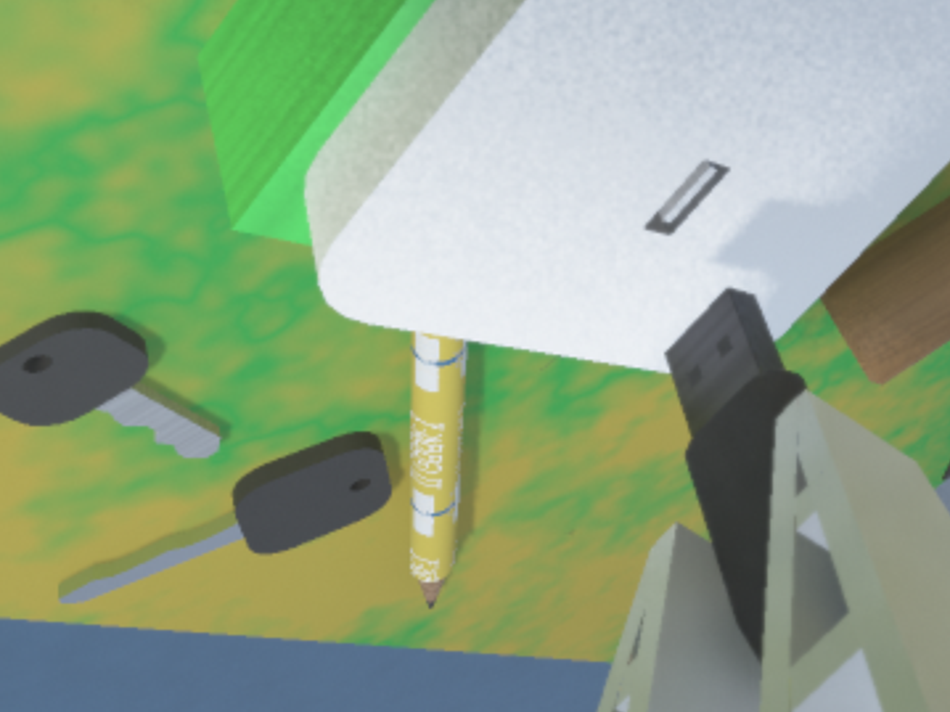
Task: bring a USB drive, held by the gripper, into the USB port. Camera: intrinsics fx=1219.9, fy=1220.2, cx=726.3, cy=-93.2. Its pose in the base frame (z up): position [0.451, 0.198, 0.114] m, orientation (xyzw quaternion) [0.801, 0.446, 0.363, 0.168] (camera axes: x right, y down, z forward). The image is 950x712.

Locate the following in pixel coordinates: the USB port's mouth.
(686, 198)
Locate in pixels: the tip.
(708, 322)
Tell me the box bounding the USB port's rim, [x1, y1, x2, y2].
[641, 159, 731, 236]
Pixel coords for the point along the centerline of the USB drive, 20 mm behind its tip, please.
(767, 484)
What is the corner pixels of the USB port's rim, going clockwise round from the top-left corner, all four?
(703, 159), (731, 168), (670, 236), (641, 228)
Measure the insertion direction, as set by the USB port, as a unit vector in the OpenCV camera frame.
[-0.38, -0.56, 0.73]
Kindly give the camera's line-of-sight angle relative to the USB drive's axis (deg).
56°
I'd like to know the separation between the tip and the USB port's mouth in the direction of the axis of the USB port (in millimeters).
15.2 mm
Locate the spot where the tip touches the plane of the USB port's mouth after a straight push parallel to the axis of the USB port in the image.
(664, 222)
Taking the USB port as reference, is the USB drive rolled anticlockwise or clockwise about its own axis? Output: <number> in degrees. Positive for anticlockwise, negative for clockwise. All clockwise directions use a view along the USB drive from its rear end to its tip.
1
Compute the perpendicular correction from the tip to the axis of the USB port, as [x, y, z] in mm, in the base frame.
[-1.6, 4.1, 0.0]
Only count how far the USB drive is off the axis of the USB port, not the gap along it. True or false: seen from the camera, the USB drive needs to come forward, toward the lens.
True
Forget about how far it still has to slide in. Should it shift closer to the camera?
Yes
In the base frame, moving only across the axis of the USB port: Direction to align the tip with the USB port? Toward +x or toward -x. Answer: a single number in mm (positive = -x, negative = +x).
1.6
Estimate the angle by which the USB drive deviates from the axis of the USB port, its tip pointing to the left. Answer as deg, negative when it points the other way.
-3
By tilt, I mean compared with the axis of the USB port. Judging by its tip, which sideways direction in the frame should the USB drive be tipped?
Left
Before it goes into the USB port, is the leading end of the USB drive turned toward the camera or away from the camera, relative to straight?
away
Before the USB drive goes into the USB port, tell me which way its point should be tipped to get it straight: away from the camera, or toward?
Toward
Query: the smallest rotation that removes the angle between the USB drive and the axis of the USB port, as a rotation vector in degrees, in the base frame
[-3, 3, 0]
